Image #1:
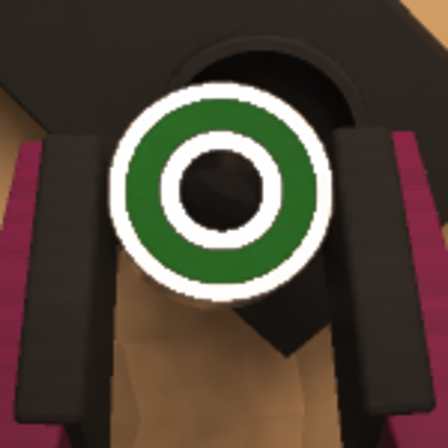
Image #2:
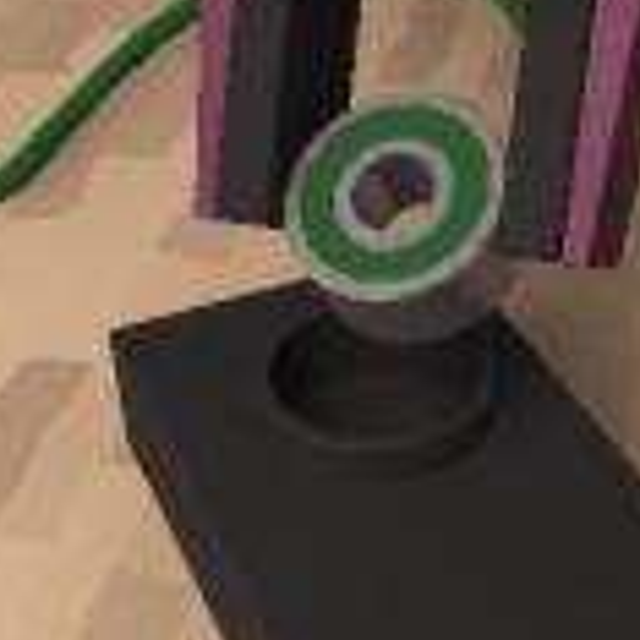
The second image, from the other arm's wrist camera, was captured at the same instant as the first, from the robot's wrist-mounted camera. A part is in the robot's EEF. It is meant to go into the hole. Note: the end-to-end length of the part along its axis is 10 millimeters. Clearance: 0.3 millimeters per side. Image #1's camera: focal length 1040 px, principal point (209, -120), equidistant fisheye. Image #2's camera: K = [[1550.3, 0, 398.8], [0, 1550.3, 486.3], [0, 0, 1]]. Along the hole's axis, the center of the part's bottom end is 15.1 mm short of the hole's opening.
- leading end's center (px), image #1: (216, 206)
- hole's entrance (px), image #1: (261, 143)
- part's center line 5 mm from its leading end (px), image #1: (218, 198)
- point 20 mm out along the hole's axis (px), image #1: (257, 202)
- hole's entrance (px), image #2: (375, 367)
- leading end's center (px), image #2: (422, 241)
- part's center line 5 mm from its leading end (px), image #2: (407, 217)
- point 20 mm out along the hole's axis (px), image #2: (369, 203)
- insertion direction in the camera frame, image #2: [0.02, 0.74, 0.67]
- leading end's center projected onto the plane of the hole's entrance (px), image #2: (423, 362)
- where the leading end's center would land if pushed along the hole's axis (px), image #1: (223, 162)

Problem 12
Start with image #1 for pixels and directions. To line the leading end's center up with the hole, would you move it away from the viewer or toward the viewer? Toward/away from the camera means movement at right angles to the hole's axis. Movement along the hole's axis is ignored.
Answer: toward

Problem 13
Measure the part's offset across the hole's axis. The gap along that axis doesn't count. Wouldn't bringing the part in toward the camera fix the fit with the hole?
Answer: Yes

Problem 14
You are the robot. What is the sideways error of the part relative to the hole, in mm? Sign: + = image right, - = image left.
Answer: -4.2 mm

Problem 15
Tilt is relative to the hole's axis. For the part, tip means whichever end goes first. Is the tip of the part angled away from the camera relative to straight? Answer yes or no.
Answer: yes

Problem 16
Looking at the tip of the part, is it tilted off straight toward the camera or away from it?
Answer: Away

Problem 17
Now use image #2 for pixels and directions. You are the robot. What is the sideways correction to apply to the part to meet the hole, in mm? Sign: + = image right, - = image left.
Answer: -5.0 mm

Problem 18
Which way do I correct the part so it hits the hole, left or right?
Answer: left
